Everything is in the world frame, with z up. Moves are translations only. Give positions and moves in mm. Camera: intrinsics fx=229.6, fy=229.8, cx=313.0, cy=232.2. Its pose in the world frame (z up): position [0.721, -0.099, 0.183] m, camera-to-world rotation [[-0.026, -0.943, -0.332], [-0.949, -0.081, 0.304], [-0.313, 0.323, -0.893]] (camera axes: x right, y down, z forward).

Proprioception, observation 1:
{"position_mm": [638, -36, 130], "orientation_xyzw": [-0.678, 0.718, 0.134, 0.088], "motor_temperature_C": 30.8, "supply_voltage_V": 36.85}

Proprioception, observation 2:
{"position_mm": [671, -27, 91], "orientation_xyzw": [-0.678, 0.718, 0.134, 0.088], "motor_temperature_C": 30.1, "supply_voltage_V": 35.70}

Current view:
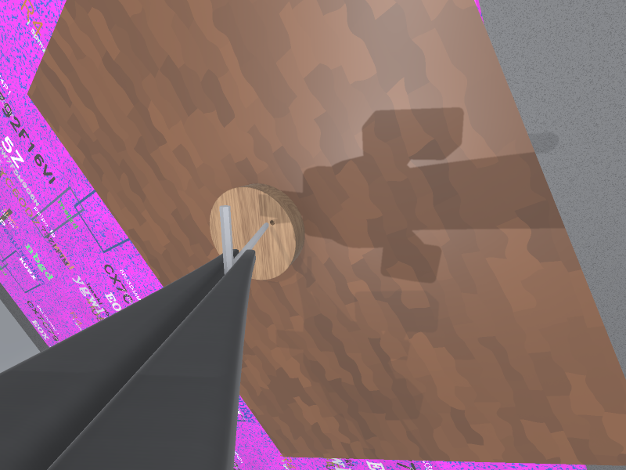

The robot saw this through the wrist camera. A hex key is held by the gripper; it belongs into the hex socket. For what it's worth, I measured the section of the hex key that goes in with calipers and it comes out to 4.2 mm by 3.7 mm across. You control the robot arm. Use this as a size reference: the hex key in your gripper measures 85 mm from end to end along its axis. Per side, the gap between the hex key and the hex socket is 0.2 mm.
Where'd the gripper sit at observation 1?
[638, -36, 130]
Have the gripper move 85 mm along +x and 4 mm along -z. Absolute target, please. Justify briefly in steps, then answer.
Now at [671, -27, 91]
Move by [85, 0, -4]
x: 671 + 85 = 756
y: -27 + 0 = -27
z: 91 - 4 = 87
Final answer: [756, -27, 87]
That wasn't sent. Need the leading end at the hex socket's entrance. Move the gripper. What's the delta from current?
[-1, 0, -8]
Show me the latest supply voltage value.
35.70 V
